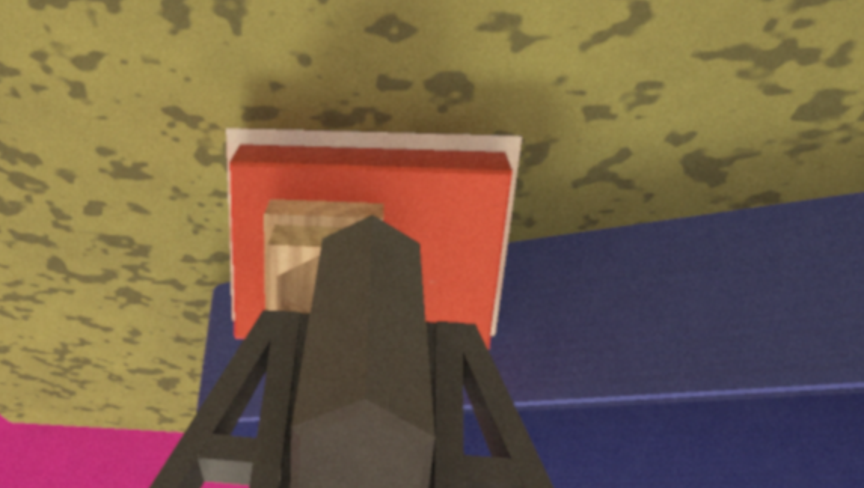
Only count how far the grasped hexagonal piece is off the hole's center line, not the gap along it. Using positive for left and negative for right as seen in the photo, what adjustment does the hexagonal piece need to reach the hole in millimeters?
+7 mm
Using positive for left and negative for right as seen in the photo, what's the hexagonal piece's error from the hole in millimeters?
-7 mm
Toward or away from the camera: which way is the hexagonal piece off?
Toward the camera
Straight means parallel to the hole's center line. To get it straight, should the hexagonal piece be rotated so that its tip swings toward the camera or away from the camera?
Away from the camera
